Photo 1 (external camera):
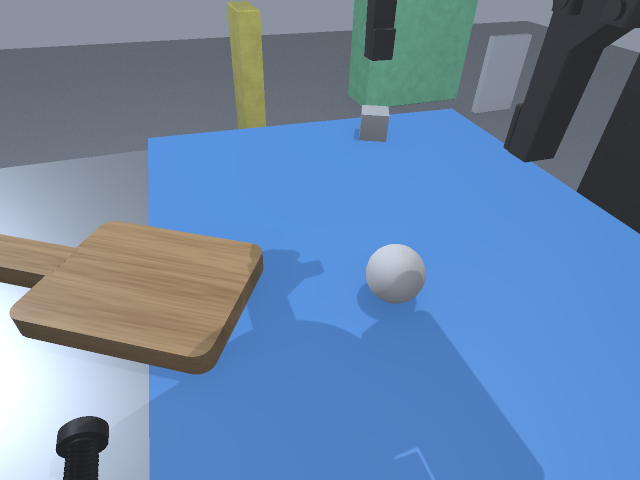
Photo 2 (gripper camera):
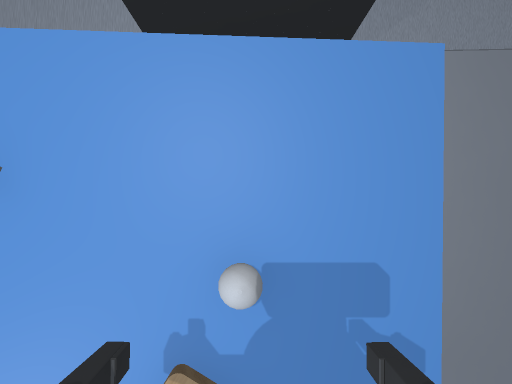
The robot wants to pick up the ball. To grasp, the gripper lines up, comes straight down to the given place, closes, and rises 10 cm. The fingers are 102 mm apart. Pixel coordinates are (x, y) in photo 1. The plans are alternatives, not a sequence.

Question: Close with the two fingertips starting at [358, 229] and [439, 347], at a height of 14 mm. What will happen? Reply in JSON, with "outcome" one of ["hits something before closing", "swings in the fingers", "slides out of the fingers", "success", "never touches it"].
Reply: {"outcome": "success"}

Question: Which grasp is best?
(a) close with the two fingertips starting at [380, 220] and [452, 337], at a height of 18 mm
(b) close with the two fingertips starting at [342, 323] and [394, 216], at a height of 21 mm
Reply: (a)

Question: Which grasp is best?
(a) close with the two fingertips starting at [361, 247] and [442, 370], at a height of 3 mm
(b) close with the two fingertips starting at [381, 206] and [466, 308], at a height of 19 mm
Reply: (a)

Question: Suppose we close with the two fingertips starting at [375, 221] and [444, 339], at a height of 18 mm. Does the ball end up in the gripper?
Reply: Yes
